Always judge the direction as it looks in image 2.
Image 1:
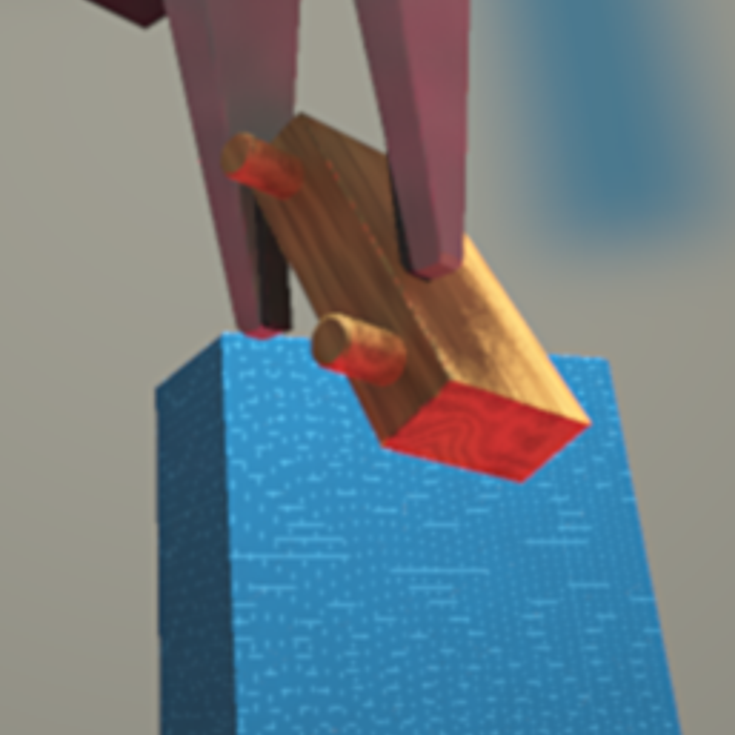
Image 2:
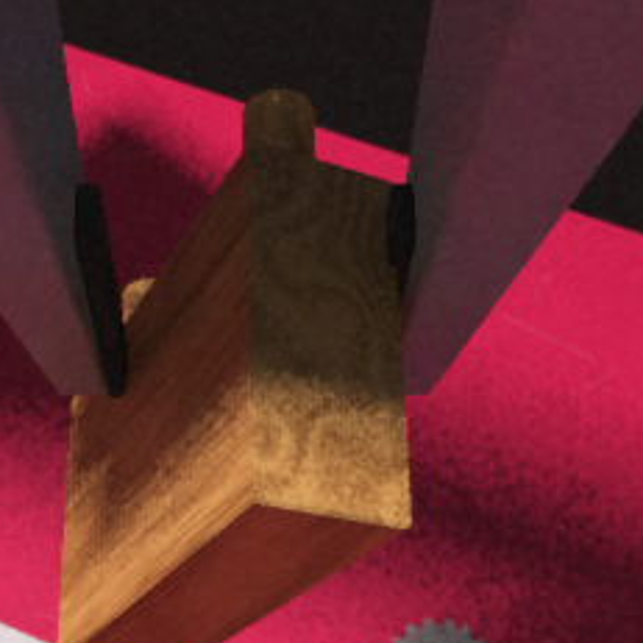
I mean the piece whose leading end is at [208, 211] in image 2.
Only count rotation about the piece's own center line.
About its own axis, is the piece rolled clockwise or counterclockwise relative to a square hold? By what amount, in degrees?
Clockwise, 24 deg
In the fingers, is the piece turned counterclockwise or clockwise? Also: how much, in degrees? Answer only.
Clockwise, 24 deg
